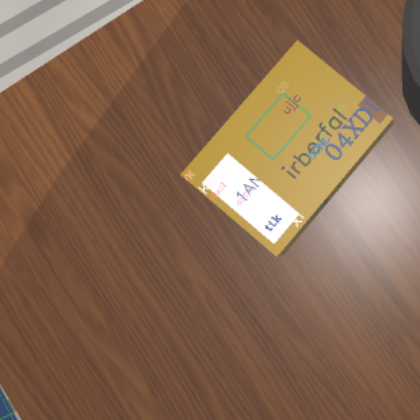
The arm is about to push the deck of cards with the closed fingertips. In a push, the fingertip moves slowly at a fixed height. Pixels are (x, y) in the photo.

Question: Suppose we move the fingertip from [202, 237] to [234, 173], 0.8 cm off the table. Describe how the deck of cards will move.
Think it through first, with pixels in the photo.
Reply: In the photo, it goes mostly up.
The center of mass is at [290, 148].
The push's line passes left of the center of mass.
Pushing up, left of the center of mass, turns it clockwise.
Answer: It slides, and turns clockwise by about 10° (seen from above).
